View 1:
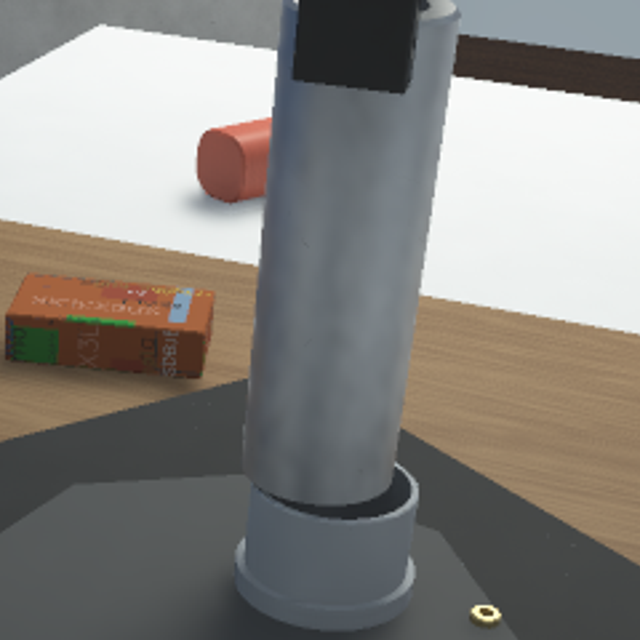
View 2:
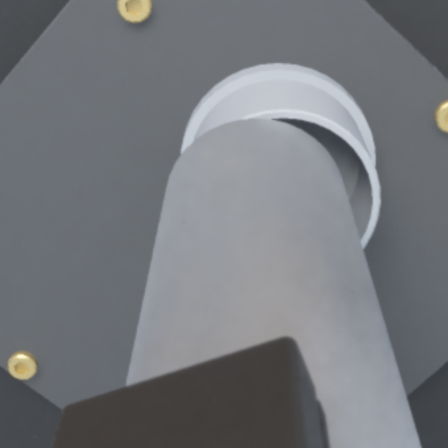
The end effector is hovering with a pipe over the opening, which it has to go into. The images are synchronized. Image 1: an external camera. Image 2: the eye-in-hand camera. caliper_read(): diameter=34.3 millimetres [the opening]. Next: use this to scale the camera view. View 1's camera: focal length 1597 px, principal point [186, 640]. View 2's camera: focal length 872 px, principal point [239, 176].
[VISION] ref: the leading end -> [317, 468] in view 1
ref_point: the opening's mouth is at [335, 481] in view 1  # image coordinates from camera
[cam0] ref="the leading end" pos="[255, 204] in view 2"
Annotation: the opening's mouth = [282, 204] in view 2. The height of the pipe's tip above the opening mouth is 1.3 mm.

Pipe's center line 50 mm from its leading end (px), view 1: [342, 252]
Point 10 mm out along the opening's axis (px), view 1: [340, 441]
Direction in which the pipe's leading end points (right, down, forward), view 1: [-0.06, 0.83, 0.55]
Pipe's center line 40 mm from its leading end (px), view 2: [259, 314]
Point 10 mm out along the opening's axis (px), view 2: [284, 226]
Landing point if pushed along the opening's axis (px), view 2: [255, 201]
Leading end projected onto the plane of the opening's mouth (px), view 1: [316, 473]
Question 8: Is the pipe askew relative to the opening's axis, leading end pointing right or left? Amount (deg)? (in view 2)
0°
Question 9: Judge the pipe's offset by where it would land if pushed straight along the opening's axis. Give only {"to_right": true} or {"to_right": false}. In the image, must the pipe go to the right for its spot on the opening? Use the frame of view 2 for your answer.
{"to_right": true}
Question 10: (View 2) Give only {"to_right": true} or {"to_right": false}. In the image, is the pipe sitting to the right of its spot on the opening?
{"to_right": false}
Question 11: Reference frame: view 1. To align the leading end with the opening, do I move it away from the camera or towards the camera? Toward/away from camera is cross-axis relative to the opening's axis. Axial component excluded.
Towards
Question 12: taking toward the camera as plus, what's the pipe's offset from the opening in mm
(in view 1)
-2.8 mm
